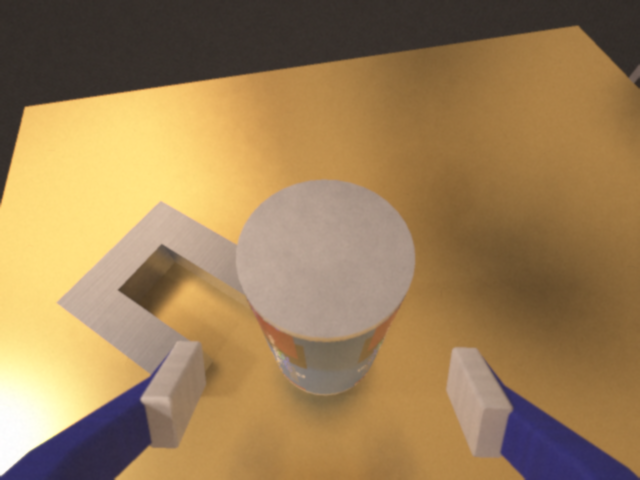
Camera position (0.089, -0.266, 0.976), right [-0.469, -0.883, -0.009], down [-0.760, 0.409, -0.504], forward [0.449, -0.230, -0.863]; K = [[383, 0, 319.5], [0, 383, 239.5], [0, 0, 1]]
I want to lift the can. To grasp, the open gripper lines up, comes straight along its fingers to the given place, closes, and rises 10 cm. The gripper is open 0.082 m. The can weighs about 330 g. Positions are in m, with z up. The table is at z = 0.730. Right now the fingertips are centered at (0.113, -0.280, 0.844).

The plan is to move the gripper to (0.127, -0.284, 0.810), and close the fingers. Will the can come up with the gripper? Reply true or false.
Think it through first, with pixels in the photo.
Open fingertips: (222, 348) and (413, 352)
Their height above the table: 0.080 m
Way in: clear.
The fingers overlap it by 0.014 m from their tips.
They meet a corner or a slope.
That's too steep for friction to hold.
Answer: false

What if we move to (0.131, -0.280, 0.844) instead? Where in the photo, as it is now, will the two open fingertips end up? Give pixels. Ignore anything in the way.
(188, 319) and (418, 324)

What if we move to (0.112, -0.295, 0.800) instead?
(262, 372) and (448, 376)
